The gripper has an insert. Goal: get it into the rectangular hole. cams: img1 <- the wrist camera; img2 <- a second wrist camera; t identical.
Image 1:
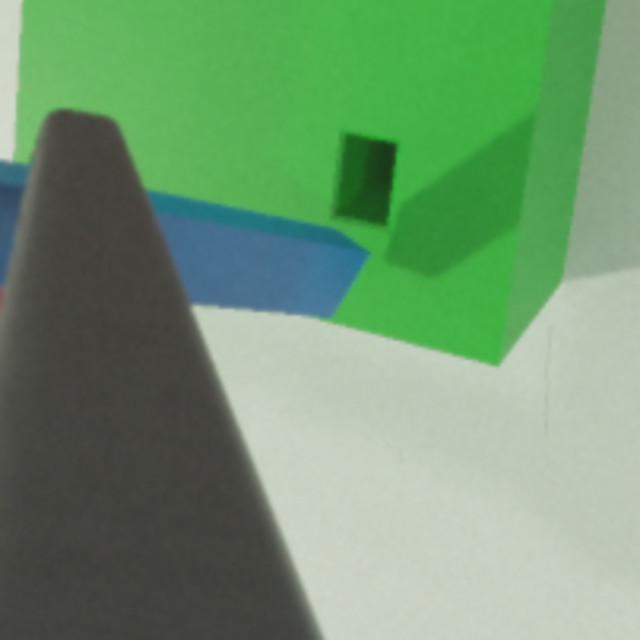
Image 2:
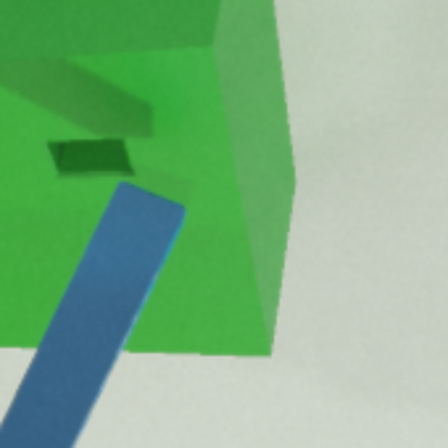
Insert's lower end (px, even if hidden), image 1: (335, 273)
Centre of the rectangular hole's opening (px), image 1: (365, 180)
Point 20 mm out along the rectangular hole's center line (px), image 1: (308, 217)
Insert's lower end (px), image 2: (153, 199)
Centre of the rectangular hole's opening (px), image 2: (88, 158)
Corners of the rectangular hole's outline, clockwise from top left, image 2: (44, 144), (121, 140), (131, 173), (57, 175)
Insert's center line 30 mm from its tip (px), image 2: (57, 396)
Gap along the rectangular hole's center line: 7.4 mm
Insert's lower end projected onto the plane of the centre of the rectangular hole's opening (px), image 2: (161, 156)
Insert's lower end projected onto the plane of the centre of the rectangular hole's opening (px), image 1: (355, 258)
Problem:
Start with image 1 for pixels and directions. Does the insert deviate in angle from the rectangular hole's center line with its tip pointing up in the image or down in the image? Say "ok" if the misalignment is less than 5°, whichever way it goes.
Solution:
Down
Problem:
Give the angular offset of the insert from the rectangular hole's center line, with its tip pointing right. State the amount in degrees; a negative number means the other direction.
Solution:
8
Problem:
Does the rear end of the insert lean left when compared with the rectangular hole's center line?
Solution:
Yes
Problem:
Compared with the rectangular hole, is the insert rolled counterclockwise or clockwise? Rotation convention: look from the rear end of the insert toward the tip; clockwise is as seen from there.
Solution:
Clockwise
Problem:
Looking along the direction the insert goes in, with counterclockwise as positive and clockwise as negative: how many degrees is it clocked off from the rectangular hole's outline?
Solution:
-19°
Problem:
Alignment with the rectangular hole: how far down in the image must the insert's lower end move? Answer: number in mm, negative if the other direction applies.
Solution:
-10.5
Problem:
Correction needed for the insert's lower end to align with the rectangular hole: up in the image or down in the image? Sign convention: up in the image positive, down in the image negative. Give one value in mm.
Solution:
10.5
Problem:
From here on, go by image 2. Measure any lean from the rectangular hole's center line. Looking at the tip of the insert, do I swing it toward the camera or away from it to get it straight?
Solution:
Away
